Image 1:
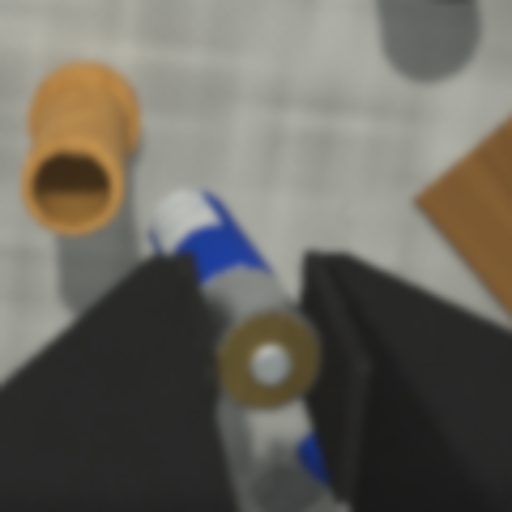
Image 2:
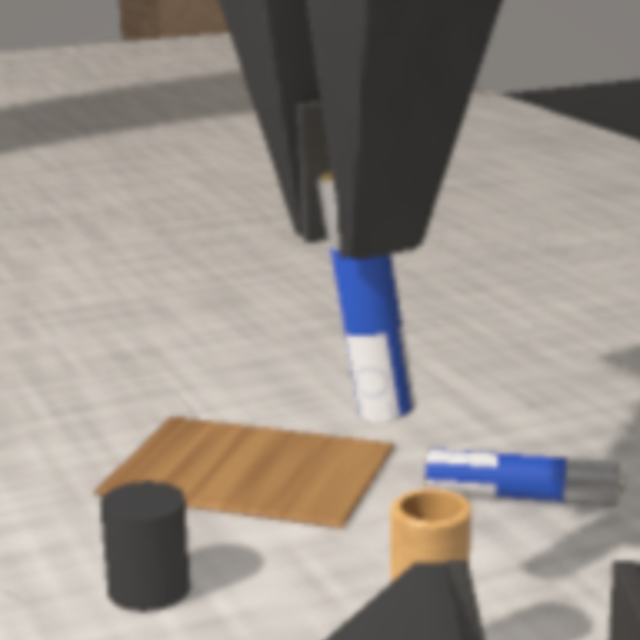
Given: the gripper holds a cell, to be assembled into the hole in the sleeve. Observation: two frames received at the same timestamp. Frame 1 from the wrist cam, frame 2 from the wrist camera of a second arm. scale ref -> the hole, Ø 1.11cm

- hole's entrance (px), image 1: (71,188)
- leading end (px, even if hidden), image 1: (190,228)
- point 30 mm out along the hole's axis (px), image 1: (54,281)
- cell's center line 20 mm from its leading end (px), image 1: (219,278)
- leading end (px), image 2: (387,412)
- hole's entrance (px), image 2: (431,506)
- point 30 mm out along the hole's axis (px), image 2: (434,346)
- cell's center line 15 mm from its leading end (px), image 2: (374,333)
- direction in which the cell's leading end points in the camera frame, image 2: [0.17, 0.93, 0.34]
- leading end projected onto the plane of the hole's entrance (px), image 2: (387,470)
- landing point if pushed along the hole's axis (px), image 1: (187,195)
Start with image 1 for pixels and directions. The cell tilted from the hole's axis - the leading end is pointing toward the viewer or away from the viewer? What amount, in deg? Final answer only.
away, 6°
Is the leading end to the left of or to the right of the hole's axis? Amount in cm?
right, 1.59 cm
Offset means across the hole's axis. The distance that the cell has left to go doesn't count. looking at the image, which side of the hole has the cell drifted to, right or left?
right
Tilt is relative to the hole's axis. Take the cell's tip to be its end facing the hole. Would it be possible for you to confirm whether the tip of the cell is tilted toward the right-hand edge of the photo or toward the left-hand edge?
It is tilted toward the left-hand edge.
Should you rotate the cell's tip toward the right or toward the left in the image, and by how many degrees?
Toward the right, 7°
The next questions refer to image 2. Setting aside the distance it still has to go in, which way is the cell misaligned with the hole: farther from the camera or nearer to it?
Farther
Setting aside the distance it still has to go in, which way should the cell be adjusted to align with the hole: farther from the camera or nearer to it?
Nearer
